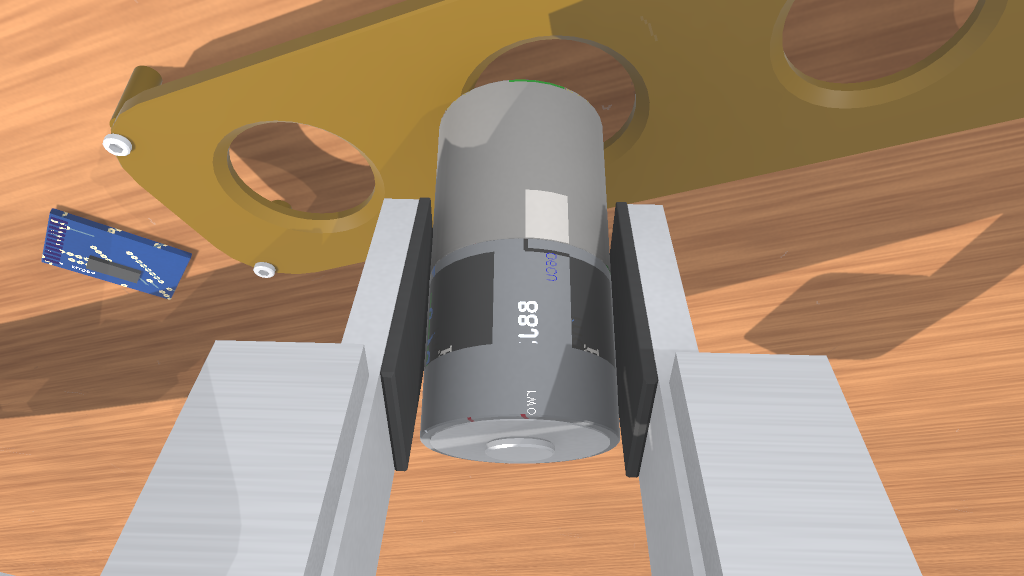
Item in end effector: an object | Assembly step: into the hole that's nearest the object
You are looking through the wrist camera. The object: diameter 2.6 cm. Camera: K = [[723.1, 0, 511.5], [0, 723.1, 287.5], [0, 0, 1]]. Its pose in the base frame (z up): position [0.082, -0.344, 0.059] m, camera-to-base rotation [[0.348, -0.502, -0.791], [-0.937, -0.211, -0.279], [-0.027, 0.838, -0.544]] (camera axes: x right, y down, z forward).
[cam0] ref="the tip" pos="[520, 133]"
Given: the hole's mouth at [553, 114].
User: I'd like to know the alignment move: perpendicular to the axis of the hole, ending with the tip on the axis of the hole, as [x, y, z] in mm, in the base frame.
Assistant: [2.6, -4.6, 0.0]
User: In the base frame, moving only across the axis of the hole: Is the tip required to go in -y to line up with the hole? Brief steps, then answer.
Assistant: Move right ≈ 5.2 mm, along [0.37, -0.93, 0.00]
Move away from the camera ≈ -0.7 mm, along [-0.93, -0.37, 0.00]
y: 5.2 × -0.93 + -0.7 × -0.37 = -4.6 mm
So: Yes
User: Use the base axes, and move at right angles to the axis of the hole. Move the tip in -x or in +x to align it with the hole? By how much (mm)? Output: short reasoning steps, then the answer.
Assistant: Move right ≈ 5.2 mm, along [0.37, -0.93, 0.00]
Move away from the camera ≈ -0.7 mm, along [-0.93, -0.37, 0.00]
x: 5.2 × 0.37 + -0.7 × -0.93 = 2.6 mm
So: +x, 2.6 mm
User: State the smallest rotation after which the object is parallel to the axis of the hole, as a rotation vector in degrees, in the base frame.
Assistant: [-4, 7, 0]
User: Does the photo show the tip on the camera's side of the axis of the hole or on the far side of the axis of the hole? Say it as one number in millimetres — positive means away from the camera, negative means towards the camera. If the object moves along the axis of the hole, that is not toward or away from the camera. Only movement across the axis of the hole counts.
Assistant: 0.7
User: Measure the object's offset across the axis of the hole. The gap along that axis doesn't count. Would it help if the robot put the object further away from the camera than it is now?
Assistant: No
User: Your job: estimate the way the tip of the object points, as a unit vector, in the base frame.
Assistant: [0.11, 0.06, -0.99]
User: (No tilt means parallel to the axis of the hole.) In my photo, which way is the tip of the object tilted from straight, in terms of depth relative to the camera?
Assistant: Toward the camera
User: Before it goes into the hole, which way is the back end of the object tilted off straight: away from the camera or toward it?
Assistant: The back end is tilted 7° away from the camera.
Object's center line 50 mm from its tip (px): [519, 444]
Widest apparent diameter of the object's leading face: 162 px
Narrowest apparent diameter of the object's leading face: 102 px
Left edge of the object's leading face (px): [440, 134]
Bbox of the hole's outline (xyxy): [471, 47, 636, 170]
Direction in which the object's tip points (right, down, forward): [0.01, -0.90, 0.43]
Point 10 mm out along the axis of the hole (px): [553, 160]
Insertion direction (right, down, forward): [0.03, -0.84, 0.54]
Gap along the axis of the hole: 3.5 mm
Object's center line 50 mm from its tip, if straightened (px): [512, 428]
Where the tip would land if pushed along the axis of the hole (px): [521, 117]
